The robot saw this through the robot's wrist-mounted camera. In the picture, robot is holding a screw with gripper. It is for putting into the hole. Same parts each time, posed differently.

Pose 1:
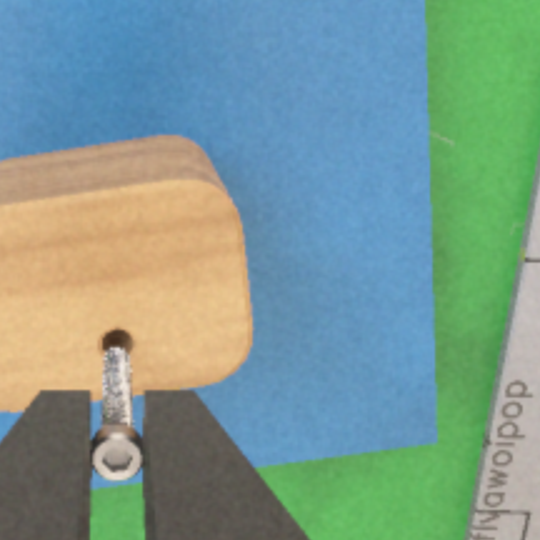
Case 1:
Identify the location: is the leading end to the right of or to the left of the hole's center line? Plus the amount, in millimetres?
Left, 0.1 mm
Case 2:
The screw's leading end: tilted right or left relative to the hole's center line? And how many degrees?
0 degrees
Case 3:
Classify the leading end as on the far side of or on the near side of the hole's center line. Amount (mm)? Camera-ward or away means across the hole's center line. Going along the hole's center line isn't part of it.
Far side, 0.1 mm
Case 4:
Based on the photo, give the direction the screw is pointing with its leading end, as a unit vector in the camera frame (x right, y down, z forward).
[0.00, -0.35, 0.94]

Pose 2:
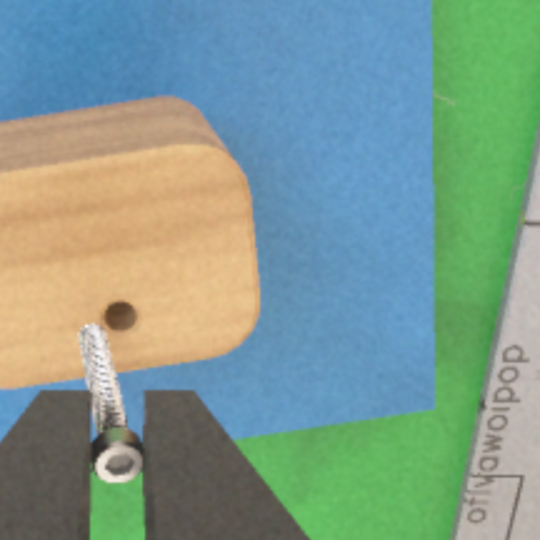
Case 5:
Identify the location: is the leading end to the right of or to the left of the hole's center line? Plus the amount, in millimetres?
Left, 4.2 mm
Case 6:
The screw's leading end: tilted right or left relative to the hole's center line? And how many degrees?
Left, 5 degrees
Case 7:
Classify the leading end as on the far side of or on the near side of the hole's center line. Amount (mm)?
Far side, 1.3 mm
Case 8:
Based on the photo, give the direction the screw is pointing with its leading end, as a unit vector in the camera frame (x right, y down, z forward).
[-0.14, -0.50, 0.86]

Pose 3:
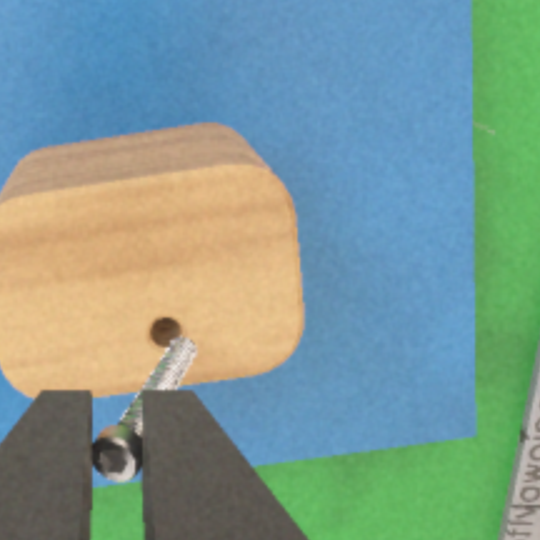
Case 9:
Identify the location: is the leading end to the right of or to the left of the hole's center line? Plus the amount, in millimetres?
Right, 2.2 mm
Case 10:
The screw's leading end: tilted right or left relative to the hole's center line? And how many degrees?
Right, 21 degrees
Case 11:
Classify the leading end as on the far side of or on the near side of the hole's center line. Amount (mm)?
Far side, 0.5 mm
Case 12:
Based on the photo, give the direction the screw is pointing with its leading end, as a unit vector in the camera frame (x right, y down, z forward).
[0.35, -0.42, 0.84]
